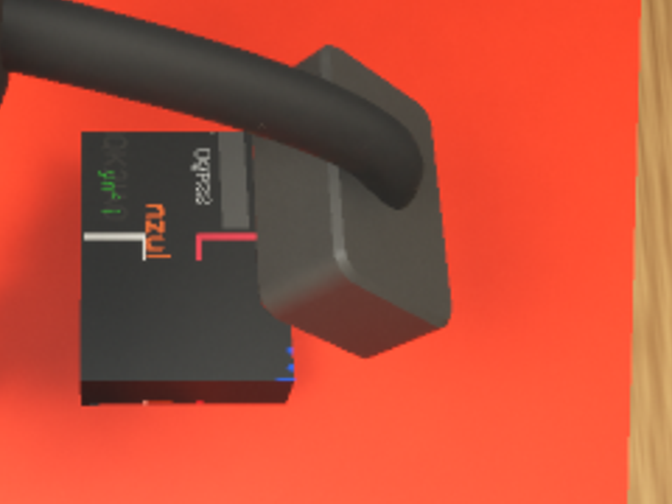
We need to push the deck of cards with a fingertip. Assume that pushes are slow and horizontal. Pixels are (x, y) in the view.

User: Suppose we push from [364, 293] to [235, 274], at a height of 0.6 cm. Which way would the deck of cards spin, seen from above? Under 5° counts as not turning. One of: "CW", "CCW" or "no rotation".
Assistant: no rotation
